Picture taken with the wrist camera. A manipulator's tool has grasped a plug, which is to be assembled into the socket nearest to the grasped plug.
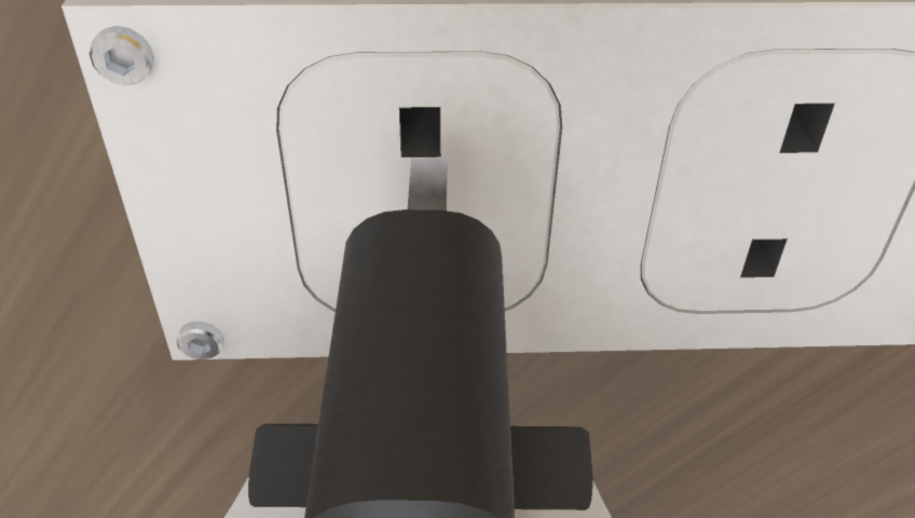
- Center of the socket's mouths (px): [421, 202]
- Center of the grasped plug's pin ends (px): [430, 250]
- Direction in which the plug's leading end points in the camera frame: [0.00, -0.68, 0.73]
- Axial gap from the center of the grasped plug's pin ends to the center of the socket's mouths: 11.6 mm
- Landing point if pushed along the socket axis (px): [429, 192]
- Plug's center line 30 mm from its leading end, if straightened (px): [435, 456]
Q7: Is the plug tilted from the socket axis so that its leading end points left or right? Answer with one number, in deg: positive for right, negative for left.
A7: 2
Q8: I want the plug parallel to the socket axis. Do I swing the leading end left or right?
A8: Left
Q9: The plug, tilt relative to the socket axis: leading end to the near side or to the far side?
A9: Near side
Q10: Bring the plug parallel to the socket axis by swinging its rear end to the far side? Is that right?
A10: No
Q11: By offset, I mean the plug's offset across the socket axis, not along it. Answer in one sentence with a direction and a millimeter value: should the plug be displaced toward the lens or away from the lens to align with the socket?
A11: It should be displaced 1.7 mm away from the lens.
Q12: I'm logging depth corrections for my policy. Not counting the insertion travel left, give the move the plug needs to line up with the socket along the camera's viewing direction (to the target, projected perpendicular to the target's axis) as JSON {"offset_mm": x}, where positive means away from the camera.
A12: {"offset_mm": 1.7}
